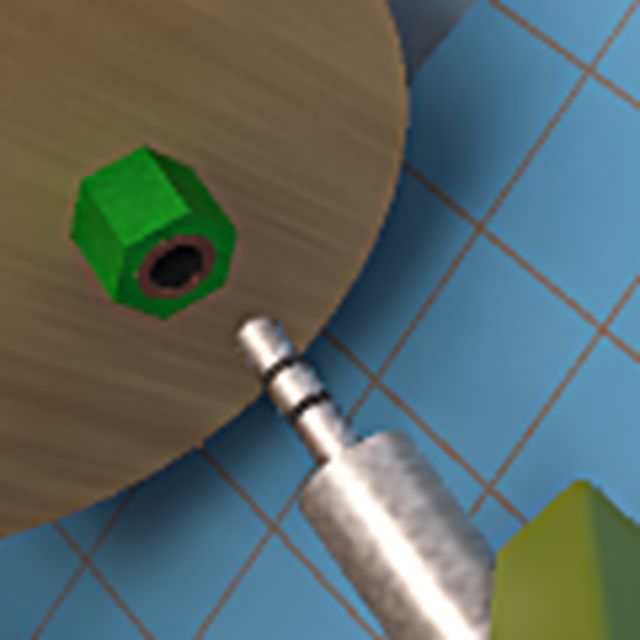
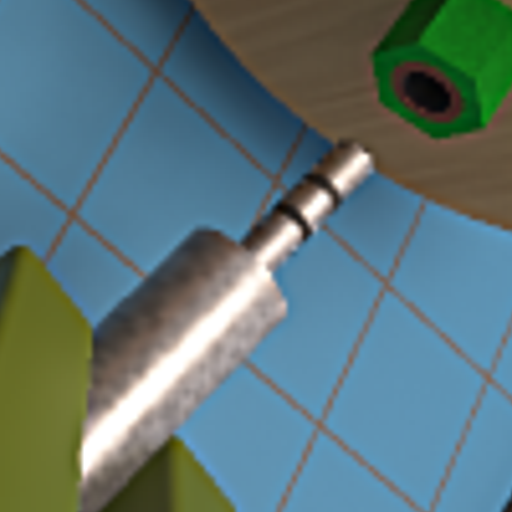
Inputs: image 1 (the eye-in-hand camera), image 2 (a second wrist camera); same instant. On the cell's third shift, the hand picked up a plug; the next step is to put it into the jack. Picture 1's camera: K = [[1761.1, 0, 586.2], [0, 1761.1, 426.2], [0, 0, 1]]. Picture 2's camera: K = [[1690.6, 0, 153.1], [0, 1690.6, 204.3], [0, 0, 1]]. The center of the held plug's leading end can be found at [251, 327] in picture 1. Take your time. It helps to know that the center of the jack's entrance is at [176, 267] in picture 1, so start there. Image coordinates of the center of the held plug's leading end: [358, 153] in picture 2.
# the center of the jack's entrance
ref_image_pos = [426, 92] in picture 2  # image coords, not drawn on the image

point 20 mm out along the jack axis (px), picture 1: [307, 458]
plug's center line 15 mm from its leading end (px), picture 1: [363, 485]
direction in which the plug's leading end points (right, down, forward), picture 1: [-0.58, -0.75, 0.31]
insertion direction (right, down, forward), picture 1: [-0.55, -0.68, 0.49]
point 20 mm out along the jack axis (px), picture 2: [294, 279]
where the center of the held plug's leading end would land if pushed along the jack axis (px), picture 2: [393, 104]
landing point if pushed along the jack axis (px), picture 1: [216, 277]
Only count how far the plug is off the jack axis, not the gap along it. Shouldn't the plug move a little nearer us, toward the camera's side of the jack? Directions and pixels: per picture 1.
Yes
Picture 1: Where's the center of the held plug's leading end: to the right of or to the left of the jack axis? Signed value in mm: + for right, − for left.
2
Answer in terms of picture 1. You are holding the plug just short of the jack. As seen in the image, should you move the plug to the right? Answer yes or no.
No
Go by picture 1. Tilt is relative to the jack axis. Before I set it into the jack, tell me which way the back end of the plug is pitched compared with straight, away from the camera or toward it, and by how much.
Away from the camera by 11°
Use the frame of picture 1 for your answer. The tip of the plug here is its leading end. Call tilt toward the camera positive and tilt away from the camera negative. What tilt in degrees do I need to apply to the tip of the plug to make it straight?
-11°
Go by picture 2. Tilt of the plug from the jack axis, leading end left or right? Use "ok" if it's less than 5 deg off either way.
right
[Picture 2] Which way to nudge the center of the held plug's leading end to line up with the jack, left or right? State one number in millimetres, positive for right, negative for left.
2
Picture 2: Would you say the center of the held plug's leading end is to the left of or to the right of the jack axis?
left
